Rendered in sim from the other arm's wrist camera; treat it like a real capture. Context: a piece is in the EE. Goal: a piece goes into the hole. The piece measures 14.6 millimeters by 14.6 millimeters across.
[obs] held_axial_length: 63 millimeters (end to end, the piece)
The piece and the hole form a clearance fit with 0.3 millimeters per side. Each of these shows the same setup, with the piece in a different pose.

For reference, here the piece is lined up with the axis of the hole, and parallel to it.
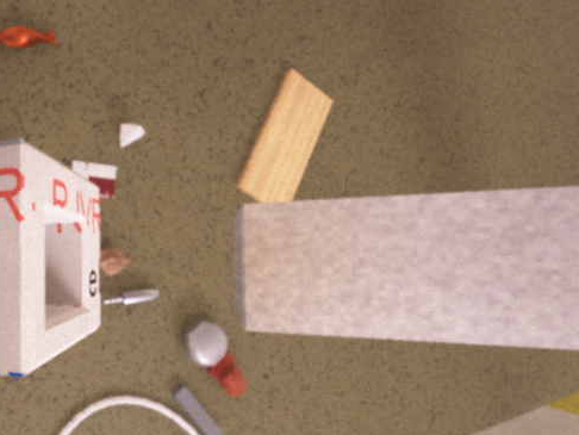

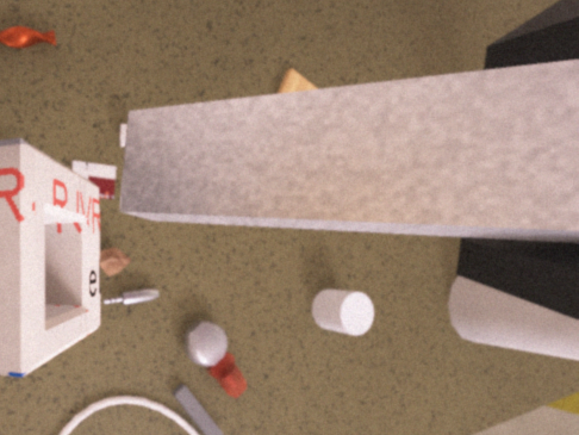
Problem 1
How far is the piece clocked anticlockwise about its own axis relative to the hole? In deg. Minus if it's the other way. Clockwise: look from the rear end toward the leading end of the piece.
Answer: 1
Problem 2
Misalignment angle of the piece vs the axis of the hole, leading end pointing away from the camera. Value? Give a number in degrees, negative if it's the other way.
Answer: 11
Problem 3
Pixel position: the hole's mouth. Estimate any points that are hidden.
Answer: (70, 265)
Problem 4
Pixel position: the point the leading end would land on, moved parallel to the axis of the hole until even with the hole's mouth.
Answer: (82, 177)
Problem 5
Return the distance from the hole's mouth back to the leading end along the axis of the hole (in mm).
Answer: 10.5 mm

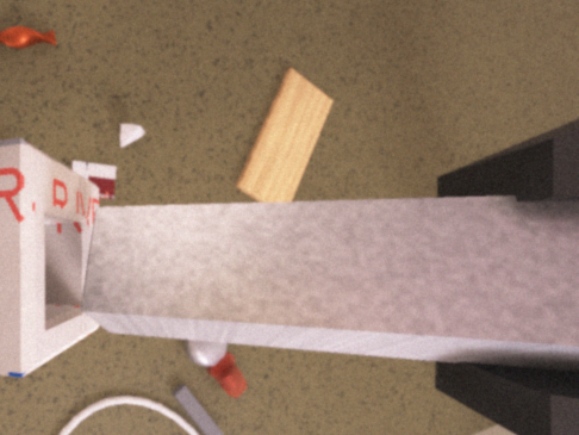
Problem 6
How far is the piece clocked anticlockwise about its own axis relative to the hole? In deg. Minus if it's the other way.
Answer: -22
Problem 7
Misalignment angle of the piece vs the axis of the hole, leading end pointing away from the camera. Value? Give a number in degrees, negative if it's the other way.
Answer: -1
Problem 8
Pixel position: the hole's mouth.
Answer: (70, 265)
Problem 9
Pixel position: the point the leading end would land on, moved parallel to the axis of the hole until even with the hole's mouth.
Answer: (66, 274)
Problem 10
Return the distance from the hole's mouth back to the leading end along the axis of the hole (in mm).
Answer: 5.8 mm

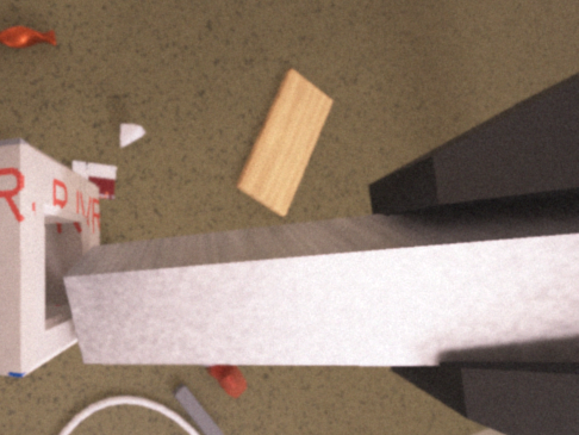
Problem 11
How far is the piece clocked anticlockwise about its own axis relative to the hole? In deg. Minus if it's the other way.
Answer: 19
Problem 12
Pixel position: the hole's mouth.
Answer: (70, 265)
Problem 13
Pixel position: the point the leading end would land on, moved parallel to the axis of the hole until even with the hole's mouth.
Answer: (80, 299)
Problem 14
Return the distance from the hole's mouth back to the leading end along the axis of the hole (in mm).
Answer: 1.3 mm

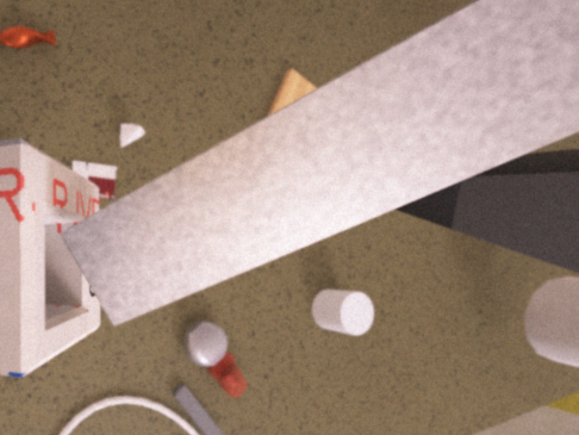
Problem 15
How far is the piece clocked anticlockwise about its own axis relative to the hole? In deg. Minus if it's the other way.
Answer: 17
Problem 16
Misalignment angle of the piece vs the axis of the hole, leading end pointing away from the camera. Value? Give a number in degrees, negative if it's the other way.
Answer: 4
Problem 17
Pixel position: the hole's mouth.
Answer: (70, 265)
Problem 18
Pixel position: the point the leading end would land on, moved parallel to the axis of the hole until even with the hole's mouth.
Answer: (70, 265)
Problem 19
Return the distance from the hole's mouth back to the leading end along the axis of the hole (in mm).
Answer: 4.7 mm

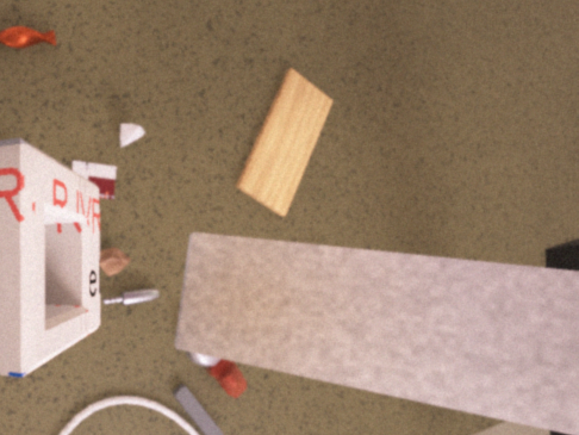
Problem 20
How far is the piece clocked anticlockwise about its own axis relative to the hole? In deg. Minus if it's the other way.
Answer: -7
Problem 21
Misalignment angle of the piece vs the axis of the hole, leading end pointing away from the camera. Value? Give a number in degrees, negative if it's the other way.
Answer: 0
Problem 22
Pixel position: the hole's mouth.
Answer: (70, 265)
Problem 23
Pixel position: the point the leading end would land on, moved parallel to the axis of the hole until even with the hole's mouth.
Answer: (72, 287)
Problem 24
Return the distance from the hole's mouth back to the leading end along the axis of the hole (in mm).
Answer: 17.8 mm

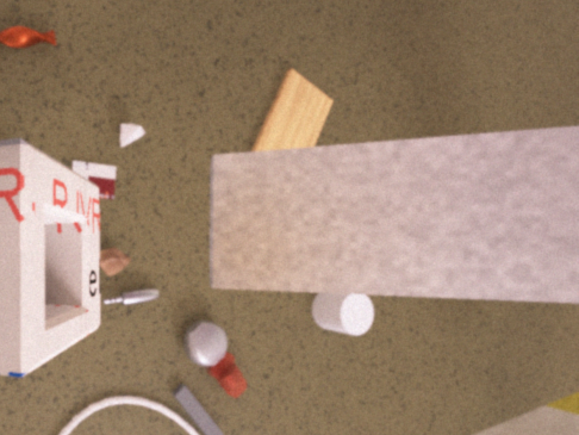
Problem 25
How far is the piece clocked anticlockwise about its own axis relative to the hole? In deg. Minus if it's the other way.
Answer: 0
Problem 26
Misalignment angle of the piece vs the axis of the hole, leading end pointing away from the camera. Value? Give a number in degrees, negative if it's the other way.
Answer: 0
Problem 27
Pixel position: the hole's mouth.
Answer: (70, 265)
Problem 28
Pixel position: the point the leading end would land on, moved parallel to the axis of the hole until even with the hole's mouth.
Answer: (61, 232)
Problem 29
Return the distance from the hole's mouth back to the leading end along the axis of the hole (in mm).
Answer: 21.2 mm

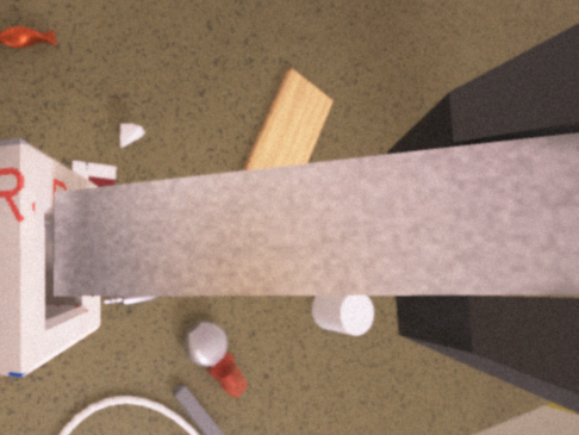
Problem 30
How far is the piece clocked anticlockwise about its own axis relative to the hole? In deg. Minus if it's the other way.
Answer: -6
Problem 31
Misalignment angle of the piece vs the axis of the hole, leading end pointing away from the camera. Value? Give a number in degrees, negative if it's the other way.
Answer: 0
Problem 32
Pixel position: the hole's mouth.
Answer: (70, 265)
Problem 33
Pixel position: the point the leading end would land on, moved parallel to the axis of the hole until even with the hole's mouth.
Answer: (70, 249)
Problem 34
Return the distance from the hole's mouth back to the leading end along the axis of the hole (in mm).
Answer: 0.4 mm
